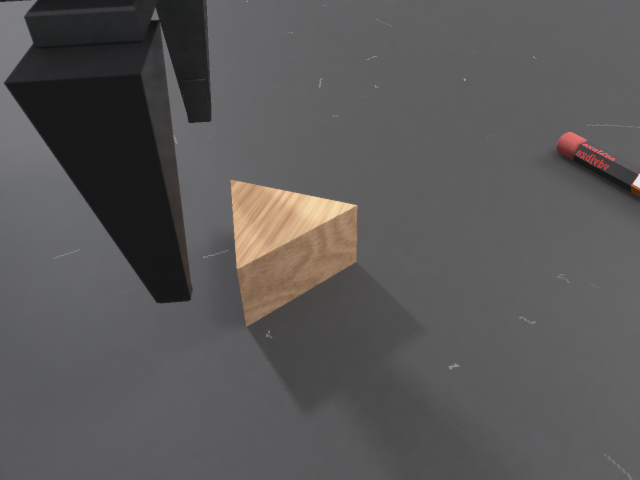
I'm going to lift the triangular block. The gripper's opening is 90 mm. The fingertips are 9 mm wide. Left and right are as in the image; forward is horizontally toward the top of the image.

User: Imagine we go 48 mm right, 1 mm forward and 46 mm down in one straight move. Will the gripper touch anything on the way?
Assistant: Yes.
